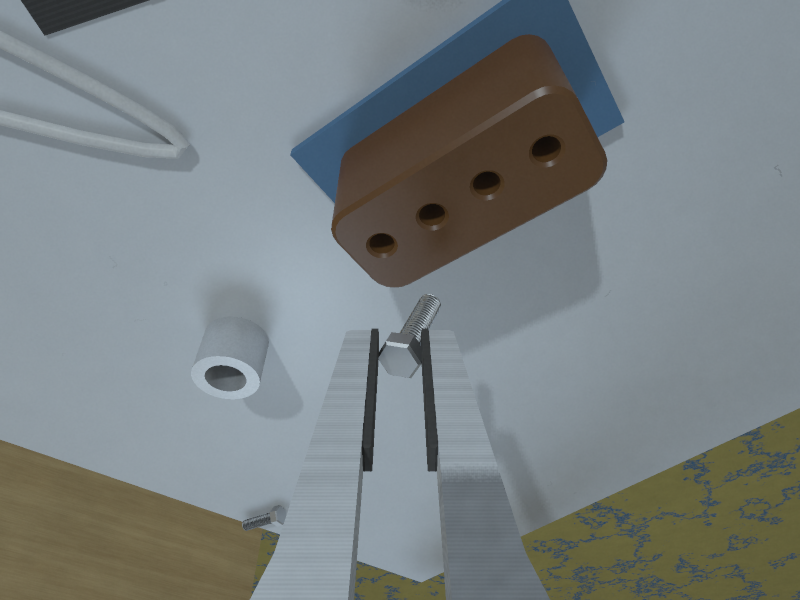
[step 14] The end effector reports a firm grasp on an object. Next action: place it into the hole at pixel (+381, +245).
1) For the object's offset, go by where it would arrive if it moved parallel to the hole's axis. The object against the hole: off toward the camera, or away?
away
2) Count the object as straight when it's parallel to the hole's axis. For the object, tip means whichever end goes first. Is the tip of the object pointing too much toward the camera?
No
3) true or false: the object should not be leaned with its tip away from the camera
true
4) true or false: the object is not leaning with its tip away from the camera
false
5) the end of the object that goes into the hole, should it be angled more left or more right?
left
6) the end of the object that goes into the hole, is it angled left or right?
right
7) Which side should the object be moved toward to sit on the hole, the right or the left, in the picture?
left
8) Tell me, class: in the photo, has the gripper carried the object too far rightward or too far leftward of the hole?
It has carried it too far rightward.
